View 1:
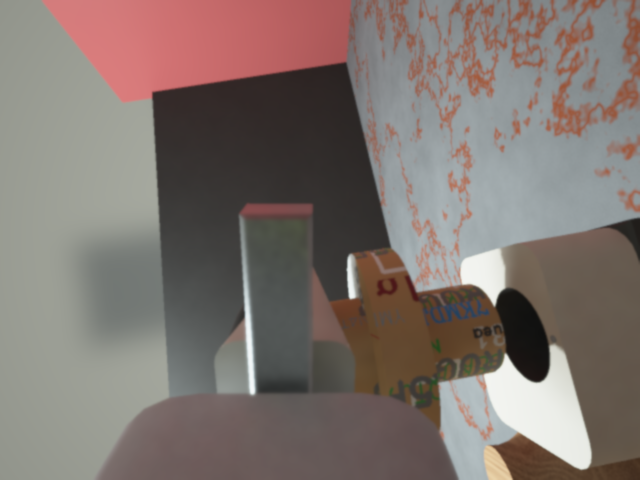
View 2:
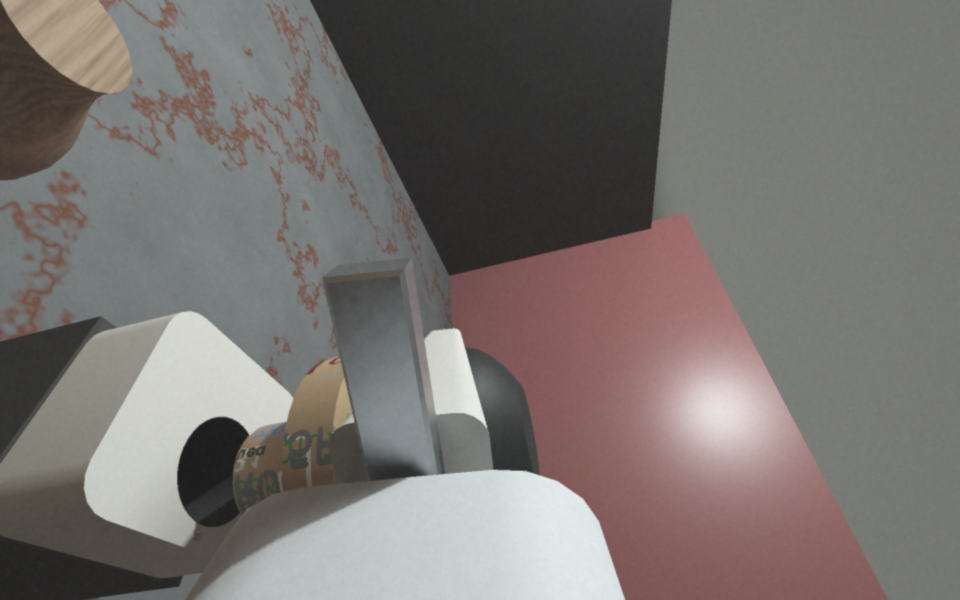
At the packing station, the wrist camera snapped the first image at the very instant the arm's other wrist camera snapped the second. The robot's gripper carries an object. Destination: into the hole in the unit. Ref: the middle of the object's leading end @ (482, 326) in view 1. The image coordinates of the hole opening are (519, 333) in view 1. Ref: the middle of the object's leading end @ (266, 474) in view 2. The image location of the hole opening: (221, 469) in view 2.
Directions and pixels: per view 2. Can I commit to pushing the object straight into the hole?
No. Shift the object 3.6 mm up in the image and 3.2 mm toward the camera. Then slide it straight in.
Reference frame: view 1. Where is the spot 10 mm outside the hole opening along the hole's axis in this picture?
(488, 339)
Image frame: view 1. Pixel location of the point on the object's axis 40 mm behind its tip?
(354, 348)
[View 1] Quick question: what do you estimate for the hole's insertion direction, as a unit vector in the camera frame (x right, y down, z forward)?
[0.98, -0.17, 0.04]
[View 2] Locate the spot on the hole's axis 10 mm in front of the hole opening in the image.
(252, 463)
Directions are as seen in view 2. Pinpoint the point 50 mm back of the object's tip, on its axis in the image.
(434, 447)
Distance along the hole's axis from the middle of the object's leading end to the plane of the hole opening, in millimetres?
11.6 mm
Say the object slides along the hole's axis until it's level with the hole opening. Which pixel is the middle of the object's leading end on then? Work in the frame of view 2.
(229, 481)
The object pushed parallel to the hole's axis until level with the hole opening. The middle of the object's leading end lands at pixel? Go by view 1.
(518, 319)
